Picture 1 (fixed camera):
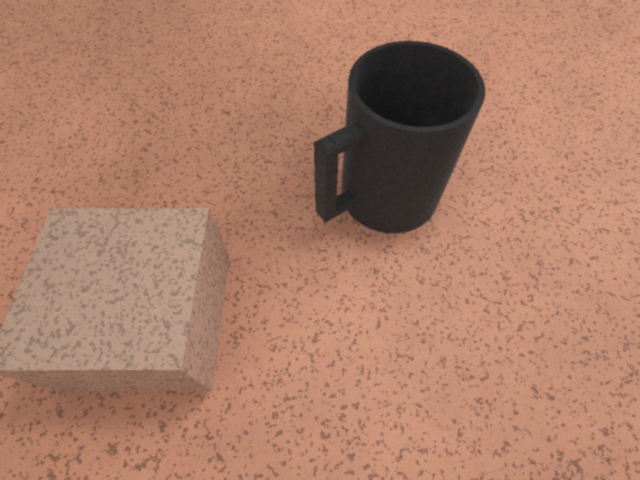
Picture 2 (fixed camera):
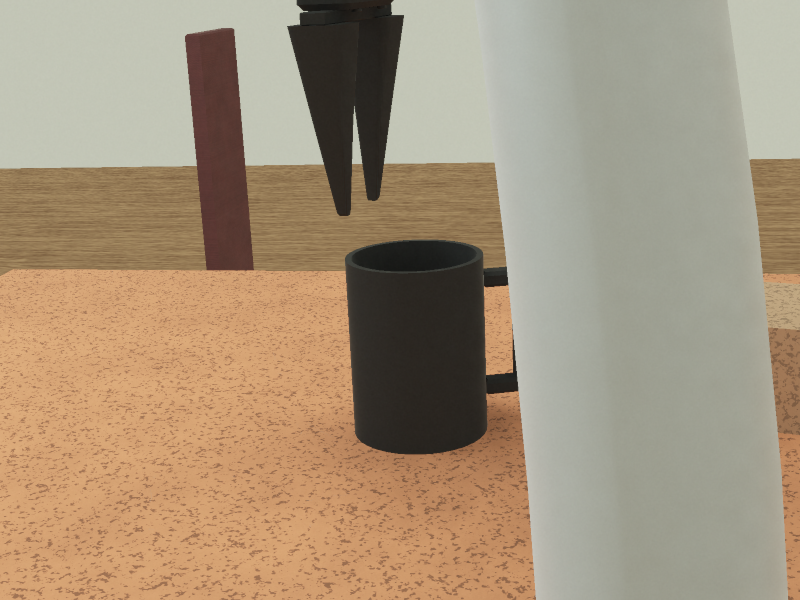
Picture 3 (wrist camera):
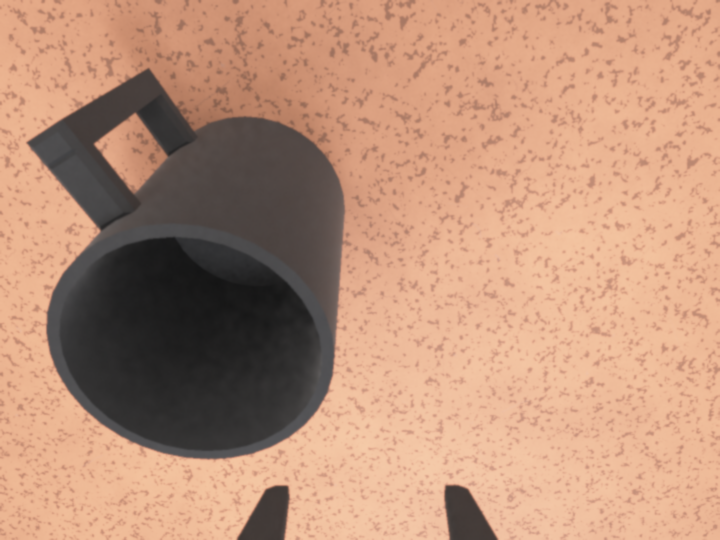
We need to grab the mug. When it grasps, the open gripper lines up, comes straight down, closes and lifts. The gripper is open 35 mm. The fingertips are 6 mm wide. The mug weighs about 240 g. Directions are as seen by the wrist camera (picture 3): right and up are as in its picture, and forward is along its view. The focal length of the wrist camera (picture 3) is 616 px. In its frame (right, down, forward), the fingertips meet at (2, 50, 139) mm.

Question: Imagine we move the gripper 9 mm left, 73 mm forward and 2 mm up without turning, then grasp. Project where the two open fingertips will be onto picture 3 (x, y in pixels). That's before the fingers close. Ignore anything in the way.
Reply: (289, 410) and (390, 409)

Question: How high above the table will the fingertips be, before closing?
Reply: 75 mm

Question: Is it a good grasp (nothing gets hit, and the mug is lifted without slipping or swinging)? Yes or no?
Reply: No

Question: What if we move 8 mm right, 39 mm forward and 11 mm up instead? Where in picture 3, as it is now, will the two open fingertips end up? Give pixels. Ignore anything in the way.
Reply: (332, 406) and (453, 406)

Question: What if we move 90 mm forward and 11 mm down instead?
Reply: (317, 433) and (411, 433)

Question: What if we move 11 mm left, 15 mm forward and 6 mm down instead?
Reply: (252, 493) and (392, 493)

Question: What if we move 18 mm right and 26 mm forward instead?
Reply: (368, 456) and (498, 456)

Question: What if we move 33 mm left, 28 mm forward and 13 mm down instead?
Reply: (177, 501) and (306, 501)
